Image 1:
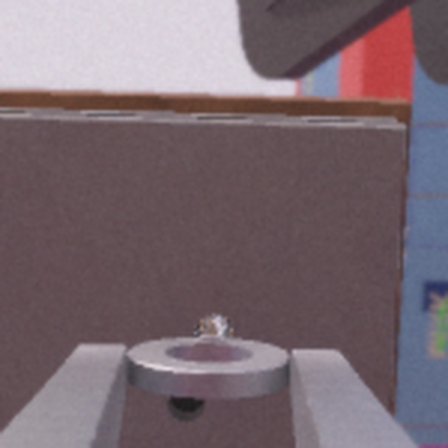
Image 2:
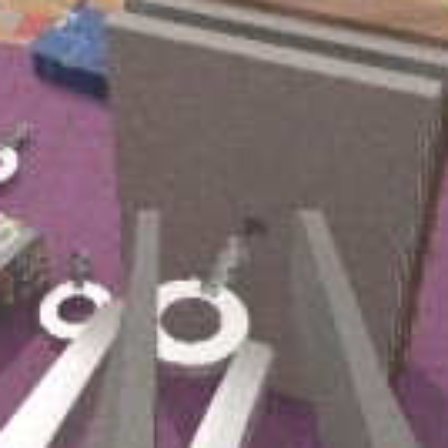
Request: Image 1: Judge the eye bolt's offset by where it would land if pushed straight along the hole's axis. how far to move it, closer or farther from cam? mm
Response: farther, 20.5 mm
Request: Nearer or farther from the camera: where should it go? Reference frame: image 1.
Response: farther
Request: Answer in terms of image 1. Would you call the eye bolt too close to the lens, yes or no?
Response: Yes
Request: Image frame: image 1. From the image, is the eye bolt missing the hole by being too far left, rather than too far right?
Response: No
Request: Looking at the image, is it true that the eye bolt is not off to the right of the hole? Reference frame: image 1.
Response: No
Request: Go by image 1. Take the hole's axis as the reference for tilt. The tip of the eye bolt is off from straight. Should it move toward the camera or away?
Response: toward
